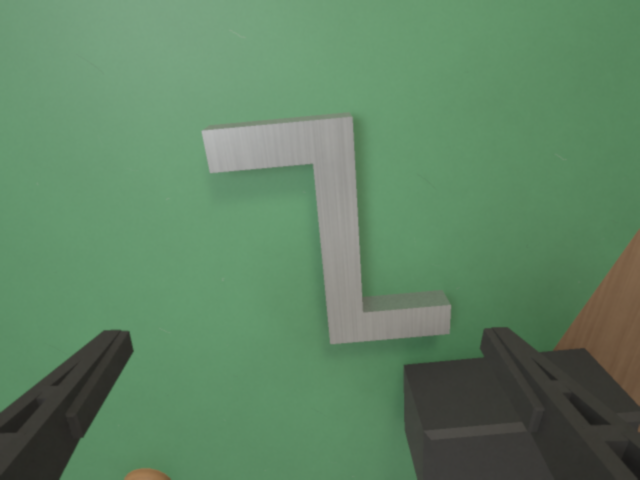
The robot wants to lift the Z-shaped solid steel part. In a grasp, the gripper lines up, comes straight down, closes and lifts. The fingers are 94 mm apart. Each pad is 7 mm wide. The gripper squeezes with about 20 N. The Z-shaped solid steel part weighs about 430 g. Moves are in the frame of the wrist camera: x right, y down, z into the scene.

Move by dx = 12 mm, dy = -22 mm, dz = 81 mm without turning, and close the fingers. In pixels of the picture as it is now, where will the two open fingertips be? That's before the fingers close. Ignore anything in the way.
[236, 249] and [438, 249]

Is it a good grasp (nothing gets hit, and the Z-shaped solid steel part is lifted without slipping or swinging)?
No

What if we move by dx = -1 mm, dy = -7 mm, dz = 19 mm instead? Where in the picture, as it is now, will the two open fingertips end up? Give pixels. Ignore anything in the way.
[157, 304] and [455, 303]
